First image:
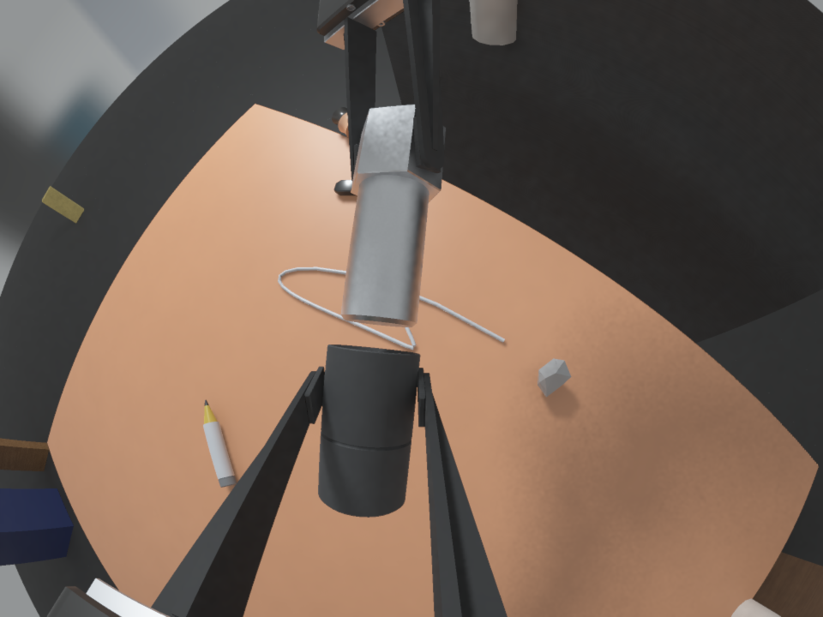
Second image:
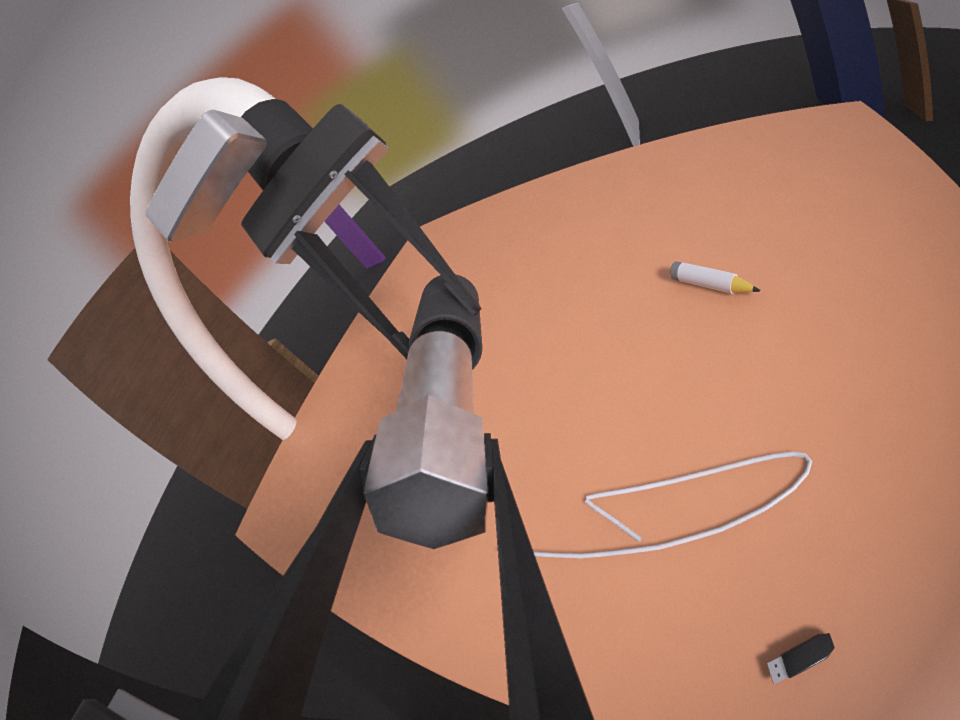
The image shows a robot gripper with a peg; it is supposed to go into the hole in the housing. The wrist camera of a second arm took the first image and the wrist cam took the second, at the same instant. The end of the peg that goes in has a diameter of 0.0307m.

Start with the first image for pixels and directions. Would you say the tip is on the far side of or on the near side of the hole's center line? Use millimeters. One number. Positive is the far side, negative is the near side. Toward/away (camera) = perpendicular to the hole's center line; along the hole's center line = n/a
-2.2
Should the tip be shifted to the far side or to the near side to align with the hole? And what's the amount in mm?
far side, 2.2 mm
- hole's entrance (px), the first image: (374, 349)
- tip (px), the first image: (378, 323)
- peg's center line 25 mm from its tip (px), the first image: (385, 262)
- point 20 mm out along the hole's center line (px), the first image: (379, 300)
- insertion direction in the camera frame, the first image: [-0.10, 0.99, -0.09]
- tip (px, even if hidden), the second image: (439, 358)
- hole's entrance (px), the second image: (445, 349)
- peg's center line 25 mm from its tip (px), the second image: (437, 388)
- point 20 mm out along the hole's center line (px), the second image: (443, 369)
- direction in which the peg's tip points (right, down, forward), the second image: [-0.04, -0.52, 0.86]
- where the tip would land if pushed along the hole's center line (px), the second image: (441, 347)
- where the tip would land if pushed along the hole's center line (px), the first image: (375, 349)
